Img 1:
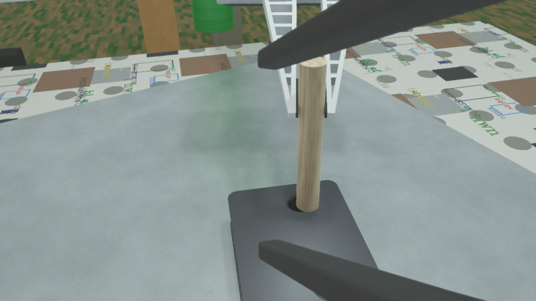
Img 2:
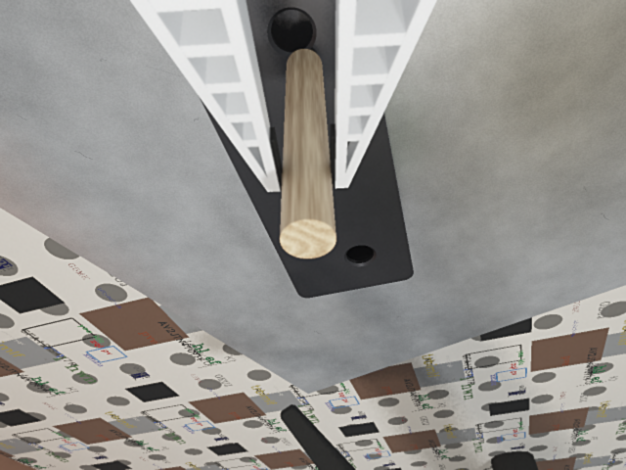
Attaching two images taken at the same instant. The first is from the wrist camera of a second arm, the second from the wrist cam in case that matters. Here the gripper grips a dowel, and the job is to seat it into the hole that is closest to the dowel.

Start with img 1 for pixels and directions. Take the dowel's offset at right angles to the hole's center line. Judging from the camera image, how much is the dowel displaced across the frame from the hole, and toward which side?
4 mm toward the right
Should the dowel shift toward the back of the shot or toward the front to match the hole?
Toward the back
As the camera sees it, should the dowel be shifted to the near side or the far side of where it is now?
the far side
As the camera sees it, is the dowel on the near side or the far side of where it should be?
the near side
